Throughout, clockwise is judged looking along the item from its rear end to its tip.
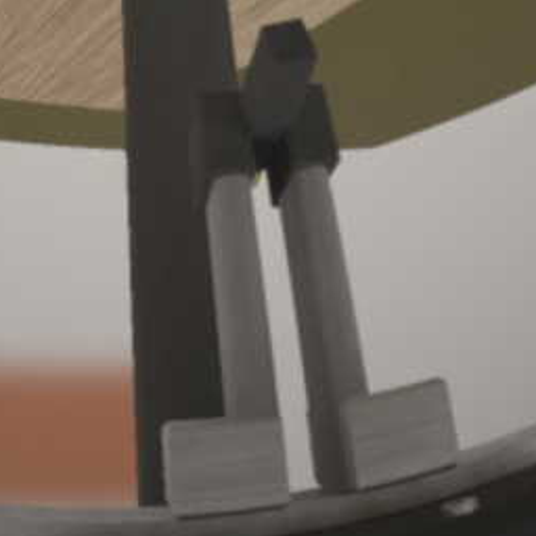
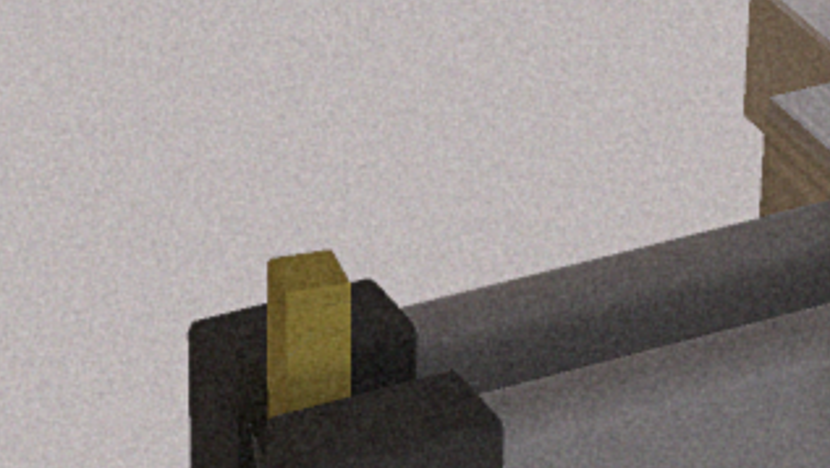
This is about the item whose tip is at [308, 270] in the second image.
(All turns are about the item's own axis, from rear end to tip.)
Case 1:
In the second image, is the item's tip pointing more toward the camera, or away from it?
Toward

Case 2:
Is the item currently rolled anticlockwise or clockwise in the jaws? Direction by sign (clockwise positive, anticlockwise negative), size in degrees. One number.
-9
